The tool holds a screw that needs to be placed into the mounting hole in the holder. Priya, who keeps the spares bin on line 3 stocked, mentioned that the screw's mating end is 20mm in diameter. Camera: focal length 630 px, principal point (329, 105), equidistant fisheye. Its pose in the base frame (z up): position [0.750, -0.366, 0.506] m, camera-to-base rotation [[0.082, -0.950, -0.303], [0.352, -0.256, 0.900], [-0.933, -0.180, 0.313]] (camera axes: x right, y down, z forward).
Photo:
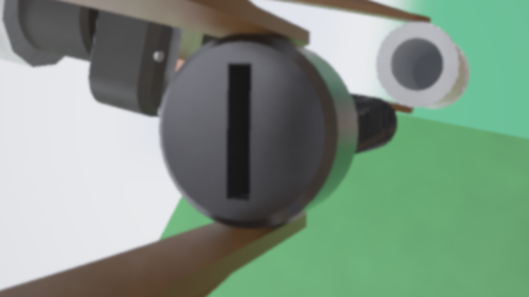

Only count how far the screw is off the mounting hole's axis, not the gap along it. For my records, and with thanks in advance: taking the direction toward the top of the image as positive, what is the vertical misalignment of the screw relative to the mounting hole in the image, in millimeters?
-22.3 mm

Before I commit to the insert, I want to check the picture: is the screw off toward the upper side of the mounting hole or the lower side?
It's off toward the lower side in the picture.

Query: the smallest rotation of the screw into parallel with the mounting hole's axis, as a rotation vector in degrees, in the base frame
[2, 0, -1]

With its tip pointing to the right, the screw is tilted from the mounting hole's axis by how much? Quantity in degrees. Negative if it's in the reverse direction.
1

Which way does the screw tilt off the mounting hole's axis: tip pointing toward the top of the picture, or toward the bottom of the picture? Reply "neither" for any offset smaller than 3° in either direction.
neither

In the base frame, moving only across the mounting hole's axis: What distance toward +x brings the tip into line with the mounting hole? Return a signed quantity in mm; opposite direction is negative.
23.5

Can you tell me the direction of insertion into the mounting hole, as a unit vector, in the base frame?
[-0.27, 0.96, 0.07]
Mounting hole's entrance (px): (417, 64)
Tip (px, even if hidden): (372, 122)
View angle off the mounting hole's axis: 7°
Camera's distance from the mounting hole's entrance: 24.5 cm

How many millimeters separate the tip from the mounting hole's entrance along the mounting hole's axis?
Hard to tell when looking along the axis: about 5 to 30 mm. A look from the side would help.
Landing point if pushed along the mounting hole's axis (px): (378, 121)
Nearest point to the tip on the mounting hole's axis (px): (413, 62)
